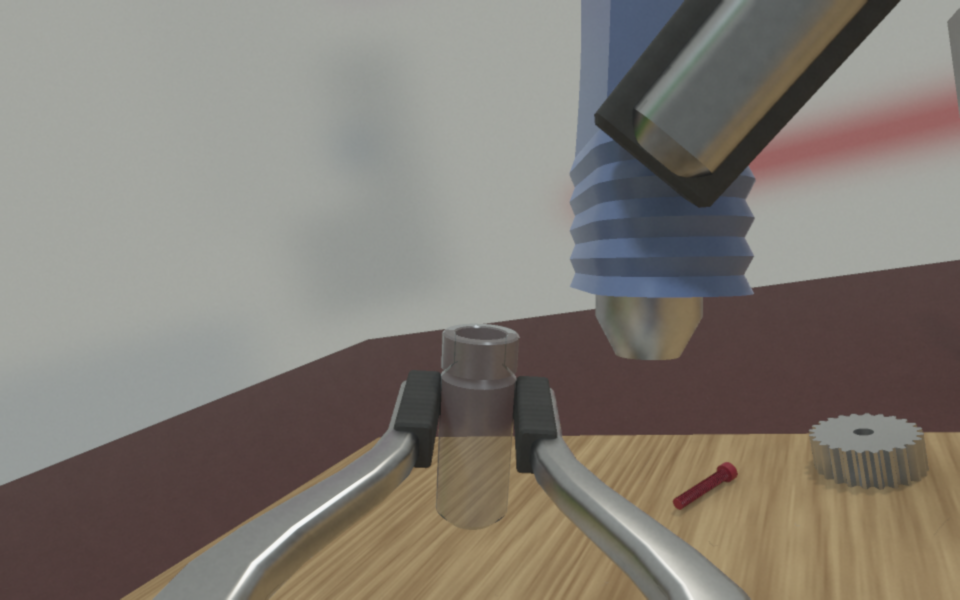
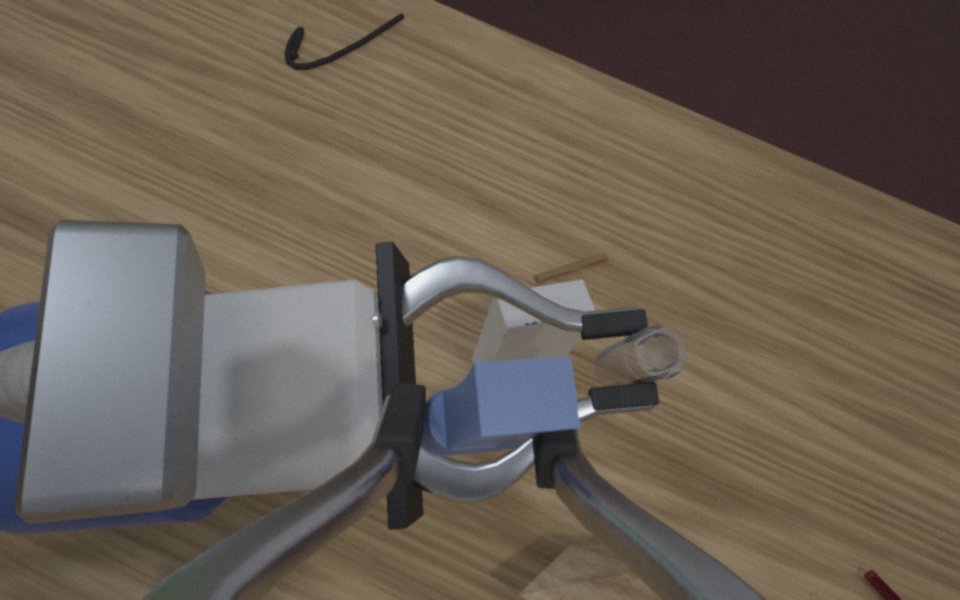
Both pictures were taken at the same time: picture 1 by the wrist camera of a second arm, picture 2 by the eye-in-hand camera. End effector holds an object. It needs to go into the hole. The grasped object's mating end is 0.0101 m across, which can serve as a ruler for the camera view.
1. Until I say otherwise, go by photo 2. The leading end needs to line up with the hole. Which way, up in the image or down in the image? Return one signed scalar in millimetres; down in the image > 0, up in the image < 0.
-2.0

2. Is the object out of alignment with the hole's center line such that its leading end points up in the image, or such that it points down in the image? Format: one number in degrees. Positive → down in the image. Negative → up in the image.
2

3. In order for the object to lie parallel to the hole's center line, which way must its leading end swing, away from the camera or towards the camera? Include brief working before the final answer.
If it were straight, the object would be seen about 5° from end-on
It's seen about 13° from end-on
Its back end leans 13 - 5 = 8° away from the camera, so its leading end points towards the camera
Final answer: away

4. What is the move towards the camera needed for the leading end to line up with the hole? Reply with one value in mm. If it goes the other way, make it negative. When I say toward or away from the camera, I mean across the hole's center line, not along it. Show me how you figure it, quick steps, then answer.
Photo 2: leading end at (464, 426), hole at (661, 351)
Photo 1: leading end at (647, 354), hole at (481, 332)
Let g be the gap along the axis, d the offset away from photo 2's camera, and s the offset downward in photo 2
s ≈ 2.0 mm
In photo 2 it looks -49.8 mm out along the axis: 0.43 g + 0.9 d - 0.01 s = -49.8
In photo 1 it looks -1.3 mm out along the axis: 0.97 g + 0.25 d + 0.06 s = -1.3
Solving: g = 14.6 mm, d = -62.3 mm
Final answer: -62.3

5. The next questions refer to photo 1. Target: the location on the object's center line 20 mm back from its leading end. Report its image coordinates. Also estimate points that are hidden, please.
(648, 148)

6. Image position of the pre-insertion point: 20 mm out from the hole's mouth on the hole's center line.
(486, 234)

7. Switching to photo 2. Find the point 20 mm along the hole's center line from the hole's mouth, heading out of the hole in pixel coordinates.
(694, 339)

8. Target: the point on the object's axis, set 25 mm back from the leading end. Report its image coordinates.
(489, 414)

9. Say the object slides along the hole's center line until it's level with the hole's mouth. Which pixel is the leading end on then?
(459, 427)

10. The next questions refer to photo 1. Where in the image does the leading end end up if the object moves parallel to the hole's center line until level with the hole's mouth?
(632, 486)
